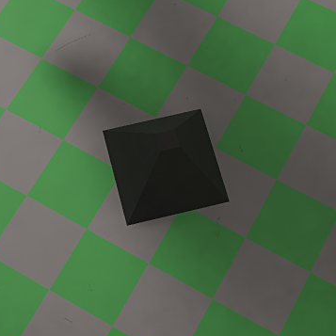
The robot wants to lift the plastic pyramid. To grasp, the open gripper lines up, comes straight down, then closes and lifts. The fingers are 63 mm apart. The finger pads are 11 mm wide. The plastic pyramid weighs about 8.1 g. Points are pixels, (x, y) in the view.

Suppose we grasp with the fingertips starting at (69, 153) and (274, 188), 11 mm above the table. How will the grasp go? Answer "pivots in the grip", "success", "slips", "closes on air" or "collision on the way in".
slips
